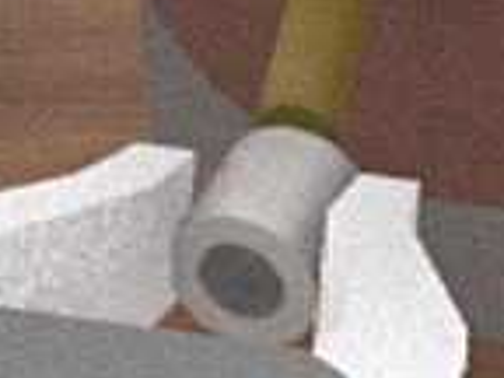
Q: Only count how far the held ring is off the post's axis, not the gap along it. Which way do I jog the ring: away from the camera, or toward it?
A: toward

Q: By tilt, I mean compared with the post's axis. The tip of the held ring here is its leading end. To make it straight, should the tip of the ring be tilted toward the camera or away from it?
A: The tip should be tilted 10° toward the camera.

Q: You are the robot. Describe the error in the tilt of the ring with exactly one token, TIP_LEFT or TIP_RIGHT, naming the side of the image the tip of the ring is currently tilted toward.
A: TIP_RIGHT

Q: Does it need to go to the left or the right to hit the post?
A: left
